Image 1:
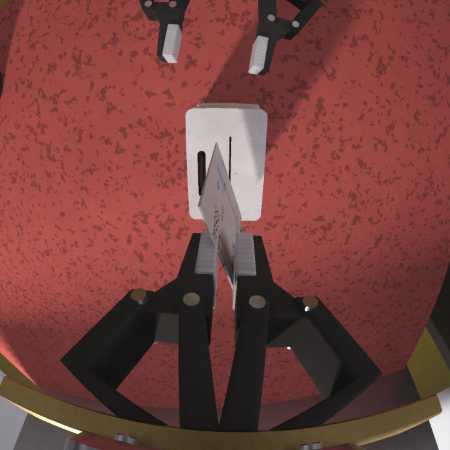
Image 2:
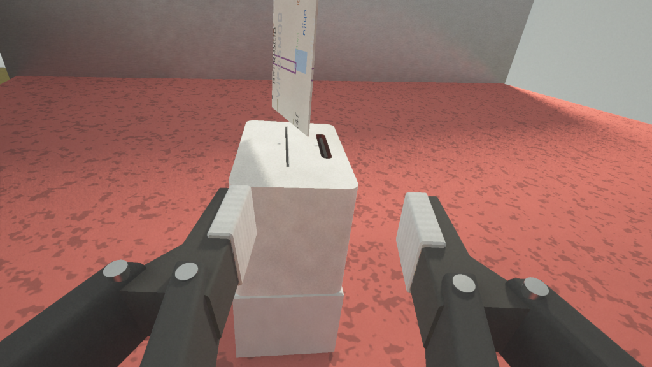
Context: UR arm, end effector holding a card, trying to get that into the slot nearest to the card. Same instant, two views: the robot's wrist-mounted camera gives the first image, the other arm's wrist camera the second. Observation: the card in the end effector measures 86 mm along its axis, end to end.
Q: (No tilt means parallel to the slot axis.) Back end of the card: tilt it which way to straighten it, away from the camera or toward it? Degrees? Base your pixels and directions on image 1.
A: Toward the camera, 2.7°

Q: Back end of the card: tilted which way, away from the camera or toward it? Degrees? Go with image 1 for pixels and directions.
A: Away from the camera, 2.7°

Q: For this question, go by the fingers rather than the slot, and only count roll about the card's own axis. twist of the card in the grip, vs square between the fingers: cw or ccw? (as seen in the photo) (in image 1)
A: ccw

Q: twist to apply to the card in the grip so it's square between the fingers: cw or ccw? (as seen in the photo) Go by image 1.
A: cw

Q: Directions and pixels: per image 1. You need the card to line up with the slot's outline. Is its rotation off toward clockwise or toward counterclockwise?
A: It's off toward counterclockwise.

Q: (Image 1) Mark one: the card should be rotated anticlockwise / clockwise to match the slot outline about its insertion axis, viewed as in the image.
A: clockwise

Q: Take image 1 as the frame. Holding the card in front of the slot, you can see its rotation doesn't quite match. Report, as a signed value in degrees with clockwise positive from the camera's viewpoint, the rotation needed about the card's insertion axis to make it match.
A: +18.2 degrees
